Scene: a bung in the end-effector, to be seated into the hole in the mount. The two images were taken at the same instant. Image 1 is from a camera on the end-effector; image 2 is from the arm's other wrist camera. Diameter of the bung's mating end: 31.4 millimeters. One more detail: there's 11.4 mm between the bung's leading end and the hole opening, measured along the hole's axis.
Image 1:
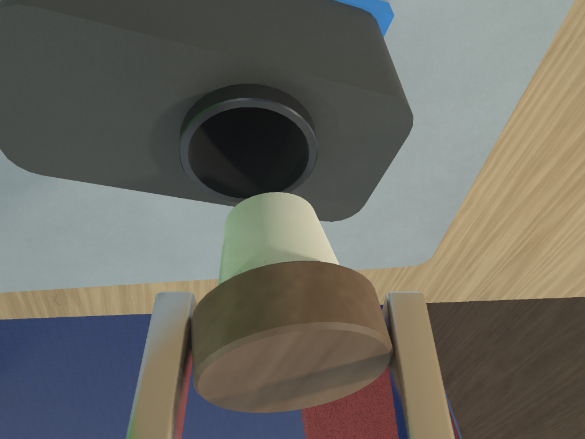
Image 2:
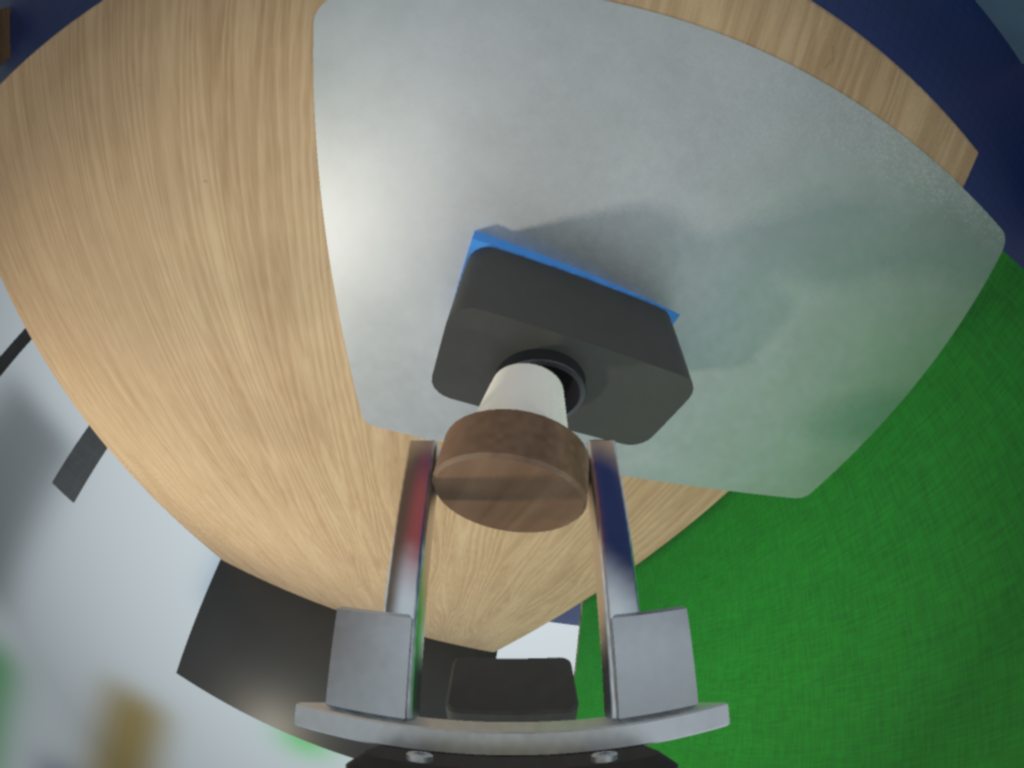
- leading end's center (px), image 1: (270, 223)
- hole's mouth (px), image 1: (249, 156)
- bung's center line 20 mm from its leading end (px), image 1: (280, 285)
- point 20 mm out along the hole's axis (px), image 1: (251, 212)
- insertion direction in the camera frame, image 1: [-0.07, -0.75, 0.65]
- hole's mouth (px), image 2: (539, 394)
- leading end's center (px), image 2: (527, 390)
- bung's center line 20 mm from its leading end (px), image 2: (519, 435)
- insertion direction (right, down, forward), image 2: [0.07, -0.72, 0.69]
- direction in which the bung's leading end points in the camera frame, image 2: [0.15, -0.70, 0.70]
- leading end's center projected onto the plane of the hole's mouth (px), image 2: (528, 367)
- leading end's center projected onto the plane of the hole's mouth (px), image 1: (268, 193)
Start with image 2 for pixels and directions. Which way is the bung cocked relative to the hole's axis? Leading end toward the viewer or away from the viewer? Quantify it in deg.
1° away
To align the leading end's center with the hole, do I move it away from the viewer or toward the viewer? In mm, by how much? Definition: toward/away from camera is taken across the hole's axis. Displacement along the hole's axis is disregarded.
14.4 mm away
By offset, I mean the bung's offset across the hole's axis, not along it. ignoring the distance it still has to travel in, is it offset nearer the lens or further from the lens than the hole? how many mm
nearer the lens, 14.4 mm
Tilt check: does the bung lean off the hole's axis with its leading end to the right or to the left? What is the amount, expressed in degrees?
4° right
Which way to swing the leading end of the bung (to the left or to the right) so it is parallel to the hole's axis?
left
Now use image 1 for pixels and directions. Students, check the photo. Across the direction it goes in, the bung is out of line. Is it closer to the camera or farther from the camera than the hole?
Farther
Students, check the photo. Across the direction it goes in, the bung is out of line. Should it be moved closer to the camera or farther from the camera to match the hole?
Closer
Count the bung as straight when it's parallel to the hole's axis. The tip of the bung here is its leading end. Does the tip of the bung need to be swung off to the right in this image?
Yes.
